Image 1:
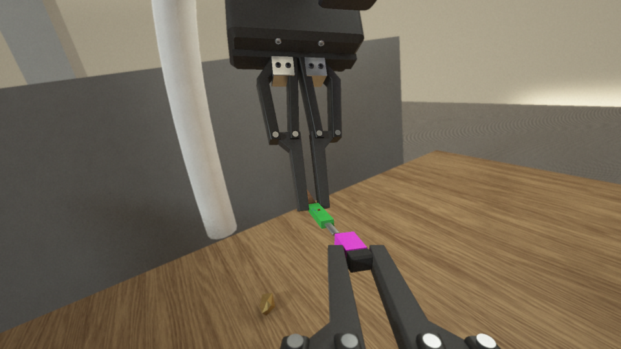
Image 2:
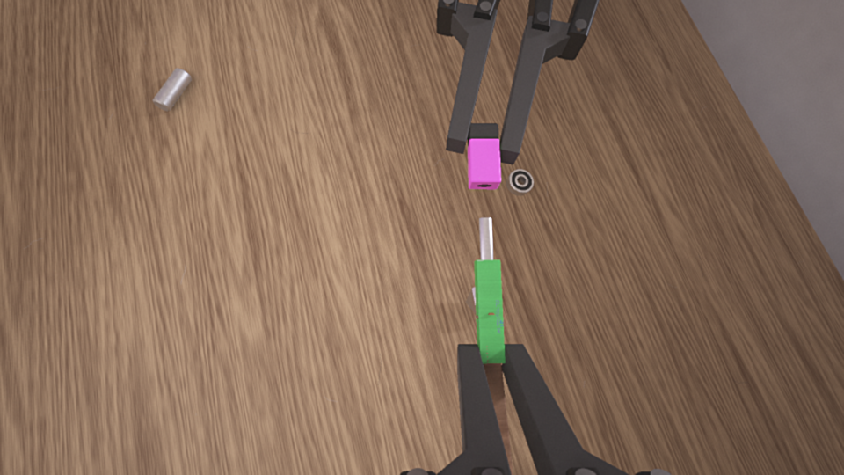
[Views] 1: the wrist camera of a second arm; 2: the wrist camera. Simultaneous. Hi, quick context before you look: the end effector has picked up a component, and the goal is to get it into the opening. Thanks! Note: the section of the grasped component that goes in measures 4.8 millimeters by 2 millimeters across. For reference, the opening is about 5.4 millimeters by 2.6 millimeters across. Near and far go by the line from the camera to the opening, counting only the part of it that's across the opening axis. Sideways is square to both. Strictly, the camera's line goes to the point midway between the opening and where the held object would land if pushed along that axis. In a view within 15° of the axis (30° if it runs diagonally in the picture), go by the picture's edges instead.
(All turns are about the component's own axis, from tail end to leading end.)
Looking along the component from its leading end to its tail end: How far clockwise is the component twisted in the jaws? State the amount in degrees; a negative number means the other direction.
-4
